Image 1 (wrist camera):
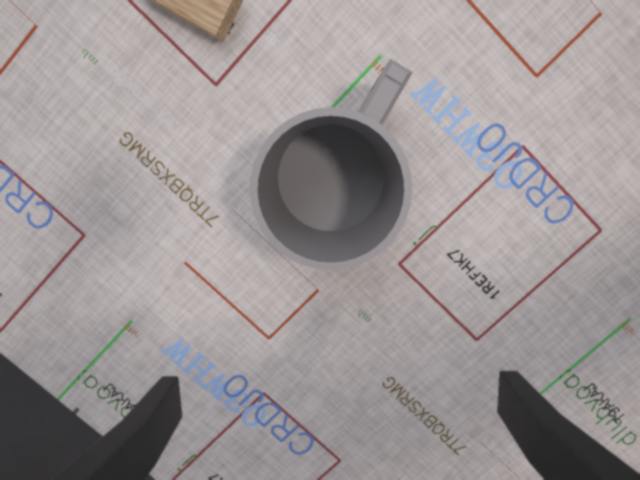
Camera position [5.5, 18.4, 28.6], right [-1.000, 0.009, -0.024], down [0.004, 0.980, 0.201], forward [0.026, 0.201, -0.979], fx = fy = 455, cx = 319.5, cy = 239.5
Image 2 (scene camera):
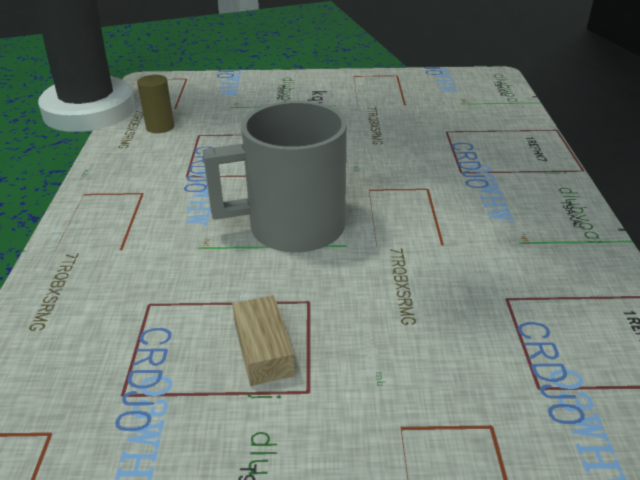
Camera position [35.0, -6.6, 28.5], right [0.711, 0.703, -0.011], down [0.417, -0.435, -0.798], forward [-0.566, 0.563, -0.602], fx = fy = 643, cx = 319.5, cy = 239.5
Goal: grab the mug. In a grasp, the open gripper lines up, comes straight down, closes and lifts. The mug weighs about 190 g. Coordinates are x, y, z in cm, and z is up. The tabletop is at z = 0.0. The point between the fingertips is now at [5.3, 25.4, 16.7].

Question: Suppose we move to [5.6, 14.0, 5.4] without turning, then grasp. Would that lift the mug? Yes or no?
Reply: No

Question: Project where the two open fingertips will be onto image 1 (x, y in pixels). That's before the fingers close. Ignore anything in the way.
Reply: [234, 56] and [423, 48]

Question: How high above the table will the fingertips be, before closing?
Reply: 5.4 cm

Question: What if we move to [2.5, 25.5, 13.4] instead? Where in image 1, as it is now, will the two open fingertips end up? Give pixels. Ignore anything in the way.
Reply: [289, 348] and [545, 344]

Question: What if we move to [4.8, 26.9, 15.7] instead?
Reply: [209, 422] and [500, 418]

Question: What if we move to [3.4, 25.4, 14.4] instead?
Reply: [259, 361] and [531, 356]
